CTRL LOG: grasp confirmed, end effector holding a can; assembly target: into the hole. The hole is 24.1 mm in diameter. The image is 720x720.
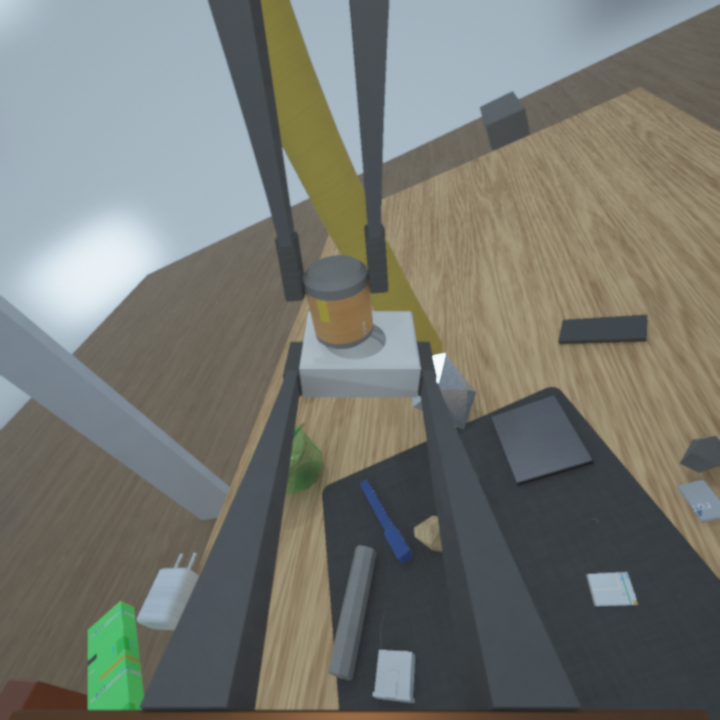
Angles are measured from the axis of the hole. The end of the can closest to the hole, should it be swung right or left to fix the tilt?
It should be swung left.
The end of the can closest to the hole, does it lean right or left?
It leans right.
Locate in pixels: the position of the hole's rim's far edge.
(354, 320)
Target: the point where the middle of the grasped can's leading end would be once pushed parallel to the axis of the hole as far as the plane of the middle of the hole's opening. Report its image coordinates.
(345, 335)
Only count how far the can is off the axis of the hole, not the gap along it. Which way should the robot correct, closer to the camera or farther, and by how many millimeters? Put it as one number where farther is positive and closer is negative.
-1.7 mm
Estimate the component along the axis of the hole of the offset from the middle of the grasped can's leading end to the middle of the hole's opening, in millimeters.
1.1 mm
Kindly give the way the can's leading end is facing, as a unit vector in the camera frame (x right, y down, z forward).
[0.11, 0.74, 0.66]
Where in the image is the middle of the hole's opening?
(354, 338)
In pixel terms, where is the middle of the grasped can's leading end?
(345, 333)
